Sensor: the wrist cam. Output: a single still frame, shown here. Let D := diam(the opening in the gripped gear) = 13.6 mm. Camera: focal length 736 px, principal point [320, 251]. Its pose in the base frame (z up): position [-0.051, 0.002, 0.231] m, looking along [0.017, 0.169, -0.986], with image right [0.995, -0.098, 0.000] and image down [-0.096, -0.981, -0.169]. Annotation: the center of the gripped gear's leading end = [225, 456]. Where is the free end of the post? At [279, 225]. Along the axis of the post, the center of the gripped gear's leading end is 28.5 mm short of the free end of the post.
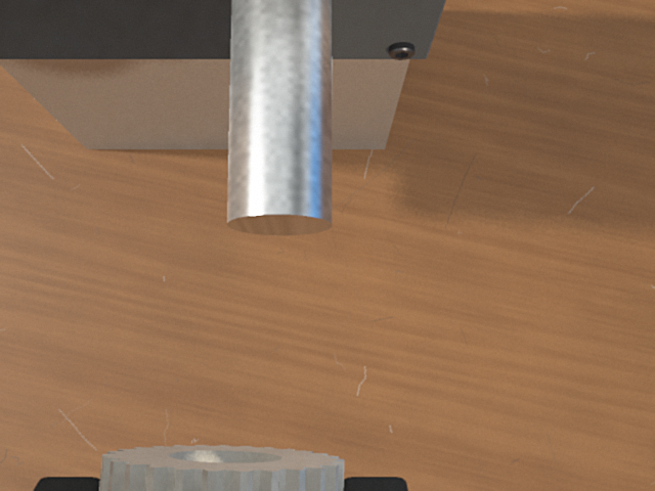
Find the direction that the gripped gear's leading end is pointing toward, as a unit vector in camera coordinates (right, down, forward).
[0.03, -0.98, 0.17]
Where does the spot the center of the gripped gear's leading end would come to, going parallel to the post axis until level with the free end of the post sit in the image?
[230, 224]
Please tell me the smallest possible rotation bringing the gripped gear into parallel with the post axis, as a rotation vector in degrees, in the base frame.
[0, 0, 2]
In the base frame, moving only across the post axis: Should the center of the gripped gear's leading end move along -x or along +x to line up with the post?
+x
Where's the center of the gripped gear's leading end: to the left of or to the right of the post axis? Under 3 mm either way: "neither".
Left
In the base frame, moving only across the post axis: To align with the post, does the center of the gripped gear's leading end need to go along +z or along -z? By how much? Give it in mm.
1.0 mm -z
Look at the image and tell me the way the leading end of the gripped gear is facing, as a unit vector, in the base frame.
[0.13, 0.99, 0.00]
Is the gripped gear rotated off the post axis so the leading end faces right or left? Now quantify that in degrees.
2° right
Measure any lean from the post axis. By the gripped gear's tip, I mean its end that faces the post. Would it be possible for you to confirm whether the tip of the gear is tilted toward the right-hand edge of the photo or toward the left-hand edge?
It is tilted toward the right-hand edge.
